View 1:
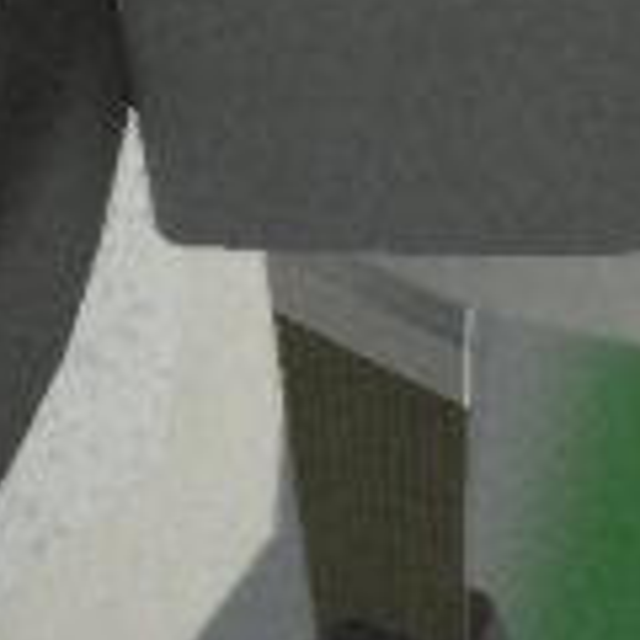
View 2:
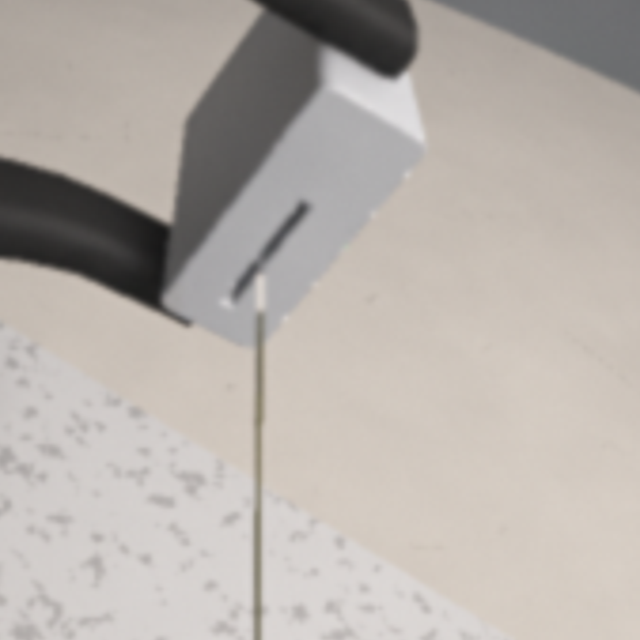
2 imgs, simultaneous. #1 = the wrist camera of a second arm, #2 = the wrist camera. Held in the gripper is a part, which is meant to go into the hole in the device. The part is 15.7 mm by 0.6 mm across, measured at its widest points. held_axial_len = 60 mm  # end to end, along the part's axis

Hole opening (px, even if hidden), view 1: [384, 171]
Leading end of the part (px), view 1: [361, 258]
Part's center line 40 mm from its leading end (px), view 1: [381, 570]
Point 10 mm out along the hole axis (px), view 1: [388, 278]
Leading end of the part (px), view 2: [259, 311]
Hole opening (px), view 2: [265, 255]
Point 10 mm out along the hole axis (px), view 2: [265, 308]
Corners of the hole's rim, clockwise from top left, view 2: [301, 202], [310, 207], [231, 306], [222, 301]
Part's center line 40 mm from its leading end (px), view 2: [257, 605]
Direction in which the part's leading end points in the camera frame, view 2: [0.00, -0.69, 0.72]
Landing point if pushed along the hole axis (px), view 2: [259, 267]
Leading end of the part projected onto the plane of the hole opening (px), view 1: [356, 166]
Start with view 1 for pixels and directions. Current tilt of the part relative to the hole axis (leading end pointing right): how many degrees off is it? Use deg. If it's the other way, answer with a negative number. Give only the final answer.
0
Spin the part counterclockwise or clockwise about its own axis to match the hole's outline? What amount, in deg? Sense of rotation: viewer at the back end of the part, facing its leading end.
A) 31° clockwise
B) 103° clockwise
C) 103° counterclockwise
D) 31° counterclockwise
A
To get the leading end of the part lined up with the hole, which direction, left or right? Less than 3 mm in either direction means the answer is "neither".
neither
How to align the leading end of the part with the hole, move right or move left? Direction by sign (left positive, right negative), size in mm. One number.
-1.7
